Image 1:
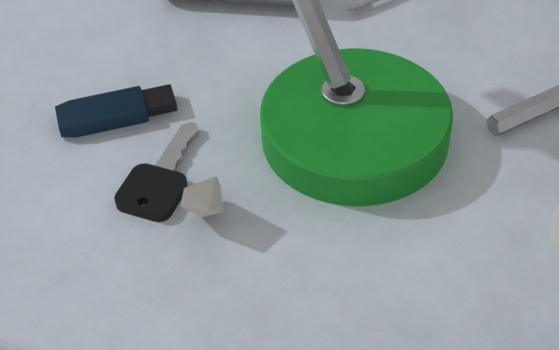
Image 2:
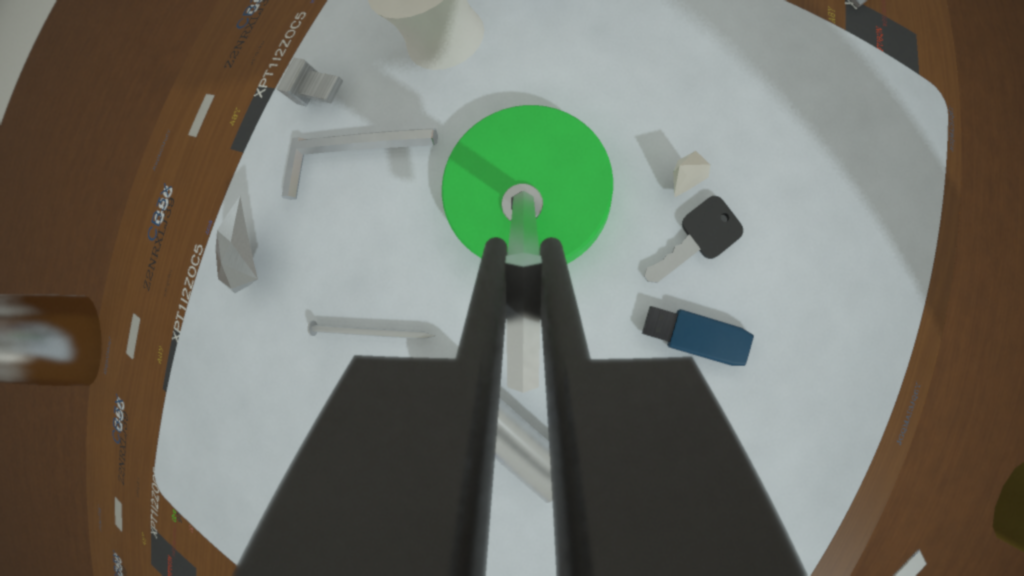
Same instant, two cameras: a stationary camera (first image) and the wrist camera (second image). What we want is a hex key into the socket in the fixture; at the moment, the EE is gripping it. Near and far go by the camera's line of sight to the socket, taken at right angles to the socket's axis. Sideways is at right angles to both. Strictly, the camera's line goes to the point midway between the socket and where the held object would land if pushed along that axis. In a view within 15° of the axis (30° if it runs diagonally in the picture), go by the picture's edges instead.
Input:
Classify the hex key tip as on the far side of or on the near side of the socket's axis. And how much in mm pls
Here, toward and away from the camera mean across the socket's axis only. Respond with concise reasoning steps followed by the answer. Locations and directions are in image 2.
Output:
Image 2: bottom at [523, 201], socket at [521, 202]
Image 1: bottom at [340, 83], socket at [343, 88]
Let g be the gap along the axis, d the offset away from image 2's camera, and s the offset to the right in image 2
s ≈ 1.0 mm
In image 2 it looks 0.0 mm out along the axis: 0.3 g + 0.95 d - 0.01 s = 0.0
In image 1 it looks 1.8 mm out along the axis: 0.75 g - 0.28 d - 0.6 s = 1.8
Solving: g = 2.9 mm, d = -0.9 mm
=> near side, 0.9 mm
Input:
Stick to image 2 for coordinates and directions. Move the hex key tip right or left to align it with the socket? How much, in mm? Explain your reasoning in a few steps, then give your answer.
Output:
Bottom at [523, 201], socket at [521, 202]
Gap along the axis ≈ 2.8 mm
Pushed straight in, it lands at [524, 203]
Its miss has a component of 2.4 px right
Scale that way ≈ 2.5 px/mm
Offset = 2.4 / 2.5 = 1.0 mm
=> left, 1.0 mm
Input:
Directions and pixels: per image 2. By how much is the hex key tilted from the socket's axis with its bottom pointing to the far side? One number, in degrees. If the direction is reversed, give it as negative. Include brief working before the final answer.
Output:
Bottom at [523, 201]
50 mm back along its center line: [523, 238]
If it were straight, that would be at [497, 156]
The difference has a component of 77.5 px to the near side
At about 3.29 px/mm, that's 77.5 / 3.29 = 23.6 mm
Its back end leans asin(23.6 / 50) = 28° that way, so its bottom points to the far side
=> 28
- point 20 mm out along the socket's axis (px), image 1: [344, 47]
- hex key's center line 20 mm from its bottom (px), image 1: [320, 36]
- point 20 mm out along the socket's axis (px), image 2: [512, 188]
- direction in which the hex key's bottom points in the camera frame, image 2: [0.02, -0.38, 0.92]
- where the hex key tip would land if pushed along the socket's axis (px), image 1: [340, 89]
